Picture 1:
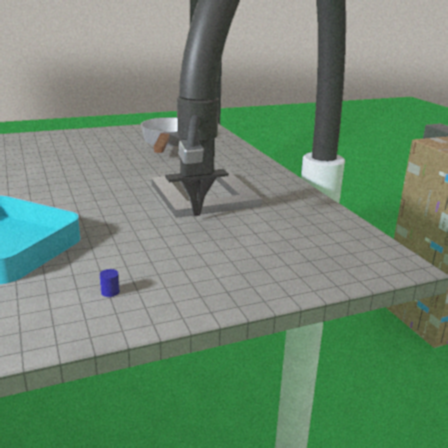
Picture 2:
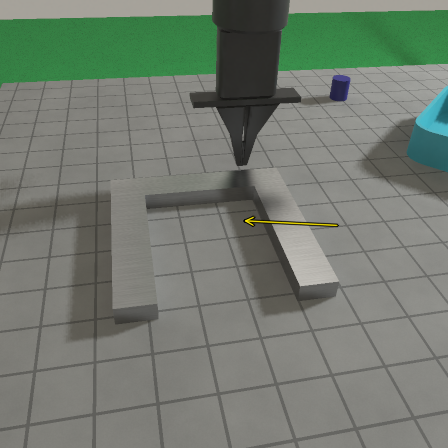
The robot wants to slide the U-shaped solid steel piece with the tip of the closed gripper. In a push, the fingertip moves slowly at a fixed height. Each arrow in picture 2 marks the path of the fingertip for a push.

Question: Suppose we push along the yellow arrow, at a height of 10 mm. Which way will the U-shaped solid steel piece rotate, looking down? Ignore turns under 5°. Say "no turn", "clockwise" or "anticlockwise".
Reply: no turn
